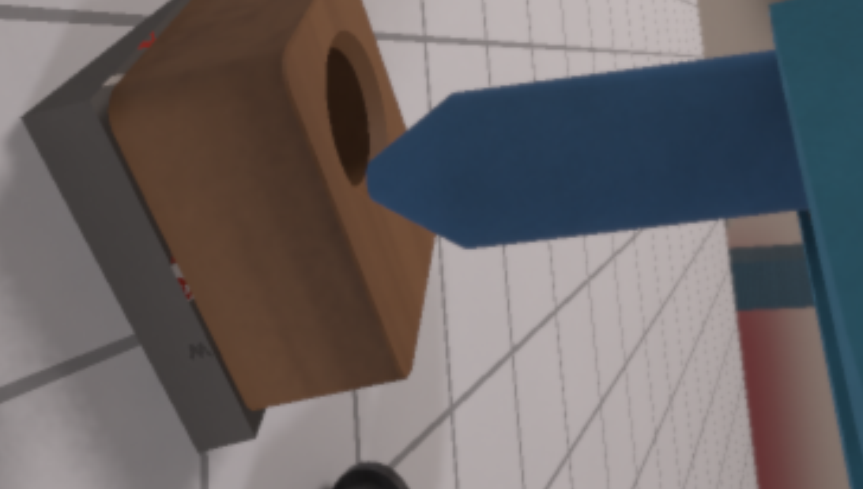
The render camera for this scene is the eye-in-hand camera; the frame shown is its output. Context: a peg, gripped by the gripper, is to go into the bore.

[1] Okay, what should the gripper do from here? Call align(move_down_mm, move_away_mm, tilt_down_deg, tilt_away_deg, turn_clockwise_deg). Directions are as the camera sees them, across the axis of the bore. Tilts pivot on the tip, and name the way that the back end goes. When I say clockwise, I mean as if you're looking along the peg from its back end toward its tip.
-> align(-8.0, 18.8, -5, 2, 0)
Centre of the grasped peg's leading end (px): [373, 180]
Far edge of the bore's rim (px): [380, 110]
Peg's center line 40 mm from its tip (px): [743, 133]
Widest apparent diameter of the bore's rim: 141 px
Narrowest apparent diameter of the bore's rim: 46 px
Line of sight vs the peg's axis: 70°
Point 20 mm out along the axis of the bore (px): [507, 80]
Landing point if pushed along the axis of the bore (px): [314, 193]
